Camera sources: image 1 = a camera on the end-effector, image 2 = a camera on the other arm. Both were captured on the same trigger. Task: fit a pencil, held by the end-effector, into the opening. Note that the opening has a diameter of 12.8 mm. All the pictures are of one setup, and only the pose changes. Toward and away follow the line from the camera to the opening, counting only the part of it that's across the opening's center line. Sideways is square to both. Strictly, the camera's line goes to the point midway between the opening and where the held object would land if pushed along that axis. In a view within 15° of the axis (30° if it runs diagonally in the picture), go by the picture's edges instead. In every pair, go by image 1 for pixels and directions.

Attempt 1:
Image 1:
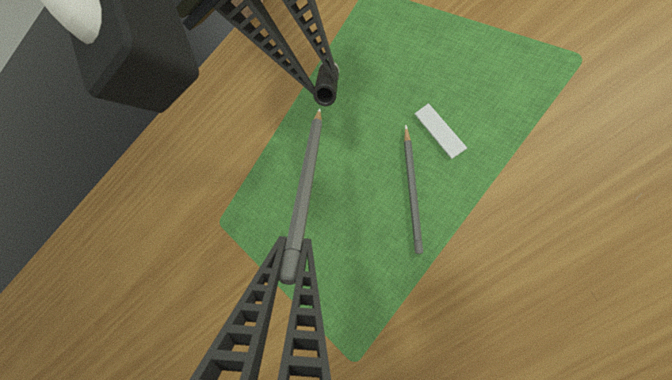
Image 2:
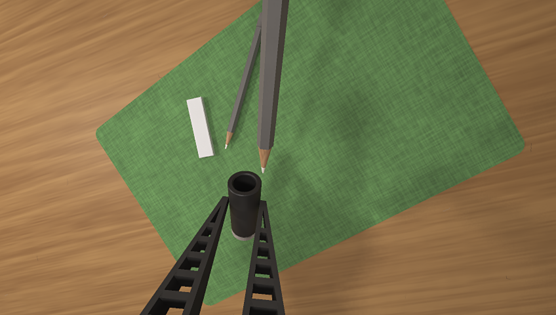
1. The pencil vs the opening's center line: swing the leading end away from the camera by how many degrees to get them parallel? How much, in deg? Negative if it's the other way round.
0
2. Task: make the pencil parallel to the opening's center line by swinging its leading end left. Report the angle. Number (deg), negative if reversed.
0
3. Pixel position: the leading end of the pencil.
(319, 109)

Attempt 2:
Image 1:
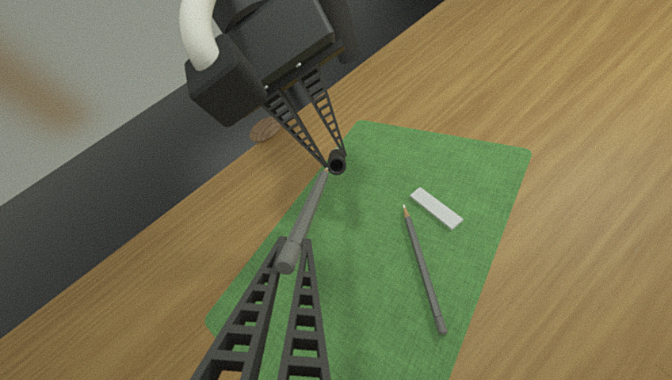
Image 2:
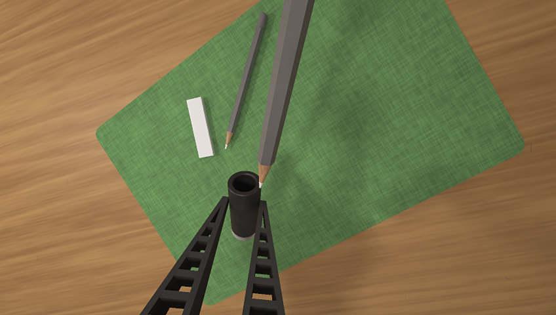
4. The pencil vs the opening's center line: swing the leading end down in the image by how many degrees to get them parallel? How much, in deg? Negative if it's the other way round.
3
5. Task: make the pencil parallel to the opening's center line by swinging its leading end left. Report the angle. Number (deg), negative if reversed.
5
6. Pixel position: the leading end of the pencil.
(327, 168)

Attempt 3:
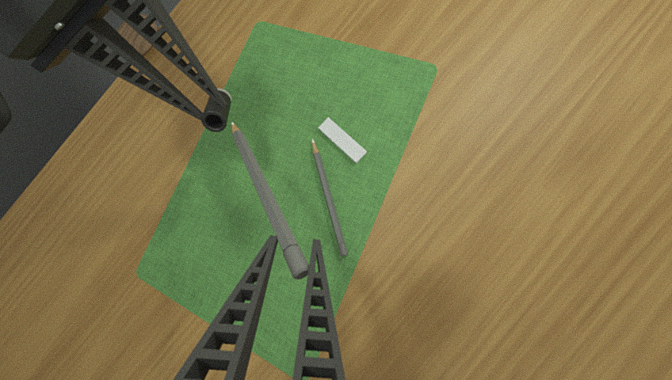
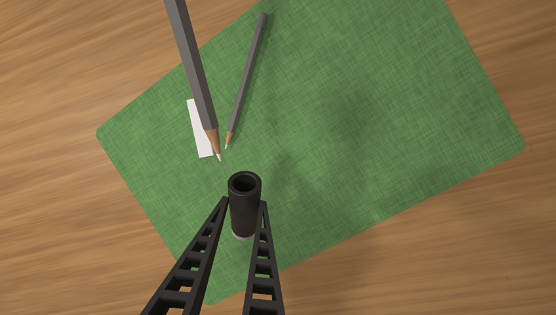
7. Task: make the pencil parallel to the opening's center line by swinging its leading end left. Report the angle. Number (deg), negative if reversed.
-15
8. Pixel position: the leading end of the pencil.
(232, 122)

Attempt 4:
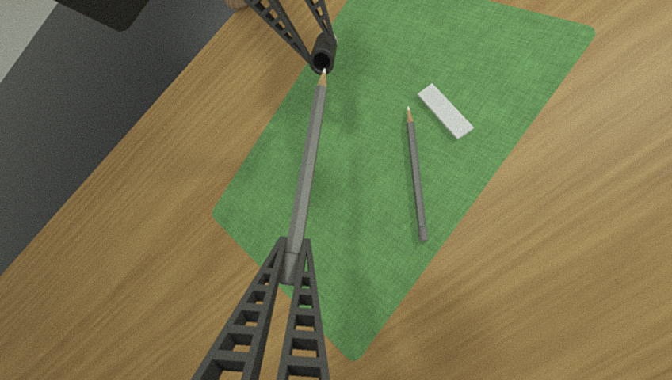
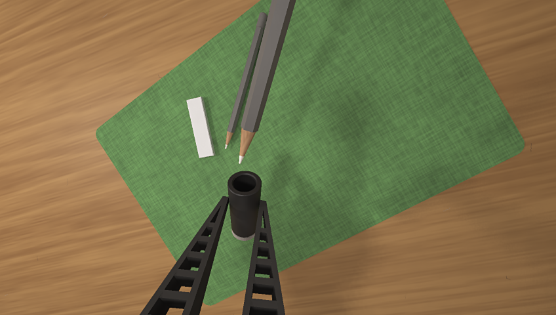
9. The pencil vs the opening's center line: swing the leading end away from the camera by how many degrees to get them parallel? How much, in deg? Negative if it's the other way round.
18
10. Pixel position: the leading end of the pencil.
(324, 69)

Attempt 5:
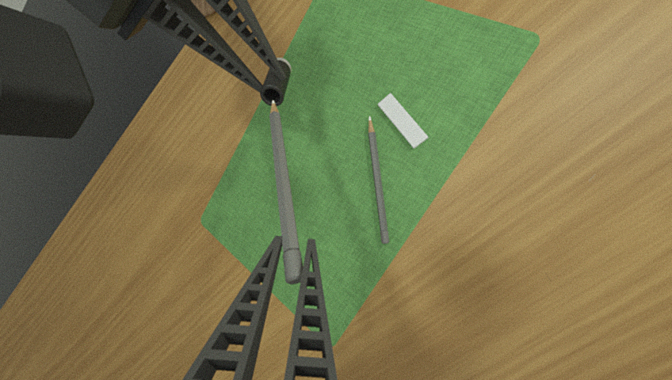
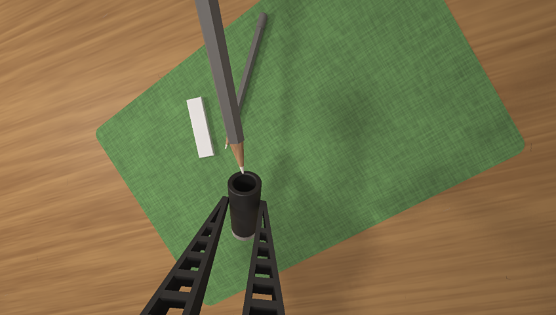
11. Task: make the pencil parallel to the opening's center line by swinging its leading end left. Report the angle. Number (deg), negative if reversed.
-13
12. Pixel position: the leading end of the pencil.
(273, 101)
